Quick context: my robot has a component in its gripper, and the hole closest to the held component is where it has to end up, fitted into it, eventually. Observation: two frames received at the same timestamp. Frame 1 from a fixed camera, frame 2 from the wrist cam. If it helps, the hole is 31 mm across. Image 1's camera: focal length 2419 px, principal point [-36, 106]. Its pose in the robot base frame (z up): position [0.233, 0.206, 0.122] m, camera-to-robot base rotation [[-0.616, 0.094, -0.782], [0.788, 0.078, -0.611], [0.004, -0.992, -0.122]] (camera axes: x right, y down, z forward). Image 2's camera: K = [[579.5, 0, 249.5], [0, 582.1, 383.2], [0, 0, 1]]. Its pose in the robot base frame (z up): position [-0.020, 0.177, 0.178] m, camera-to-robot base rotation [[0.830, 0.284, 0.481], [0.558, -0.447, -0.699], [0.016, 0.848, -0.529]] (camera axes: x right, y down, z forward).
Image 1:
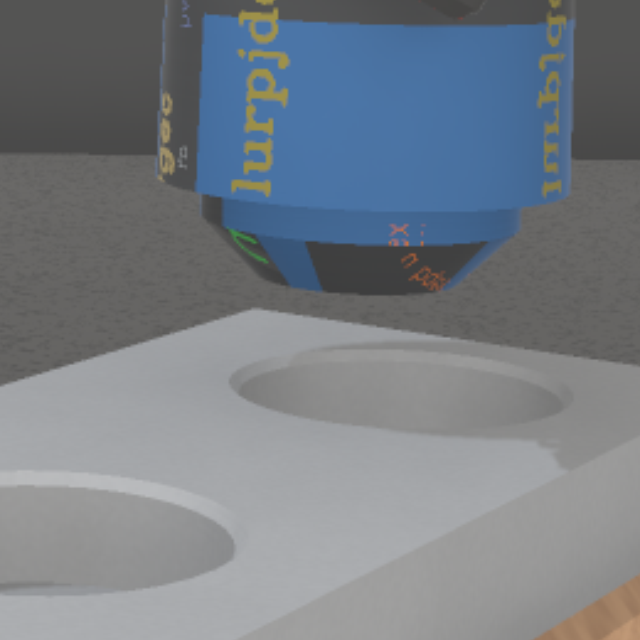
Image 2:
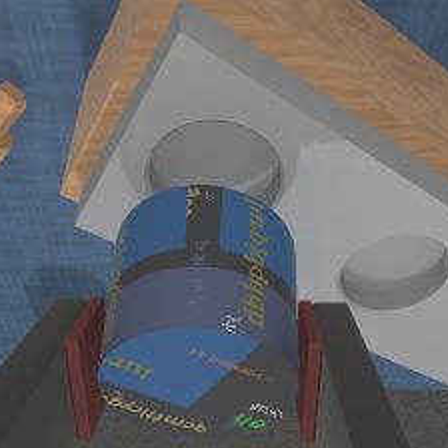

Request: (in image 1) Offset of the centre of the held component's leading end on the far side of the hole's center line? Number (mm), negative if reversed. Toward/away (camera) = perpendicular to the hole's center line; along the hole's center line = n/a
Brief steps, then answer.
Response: Image 1: leading end at [356, 276], hole at [399, 386]
Image 2: leading end at [208, 229], hole at [215, 183]
Let g be the gap along the axis, d the offset away from image 1's camera, and s the offset to the right in image 1
s ≈ -4.4 mm
In image 1 it looks 10.5 mm out along the axis: 0.97 g + 0.23 d = 10.5
In image 2 it looks -1.4 mm across the axis (right is positive): -1.0 d + 0.03 s = -1.4
Solving: g = 10.5 mm, d = 1.3 mm
Final answer: 1.3
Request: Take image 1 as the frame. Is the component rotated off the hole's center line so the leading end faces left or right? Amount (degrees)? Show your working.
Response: Leading end at [356, 276]
20 mm back along its center line: [364, 72]
If it were straight, that would be at [361, 73]
The difference has a component of 3.0 px right
At about 10.47 px/mm, that's 3.0 / 10.47 = 0.3 mm
Its rear end leans asin(0.3 / 20) = 1° that way, so its leading end points left
Final answer: left, 1°
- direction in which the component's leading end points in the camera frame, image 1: [-0.02, 0.99, 0.11]
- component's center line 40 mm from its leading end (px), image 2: [200, 373]
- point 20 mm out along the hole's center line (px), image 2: [213, 245]
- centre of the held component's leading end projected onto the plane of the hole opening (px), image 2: [208, 198]
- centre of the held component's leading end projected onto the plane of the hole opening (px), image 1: [354, 381]
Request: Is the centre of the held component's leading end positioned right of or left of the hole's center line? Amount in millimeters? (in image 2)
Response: left, 1.4 mm
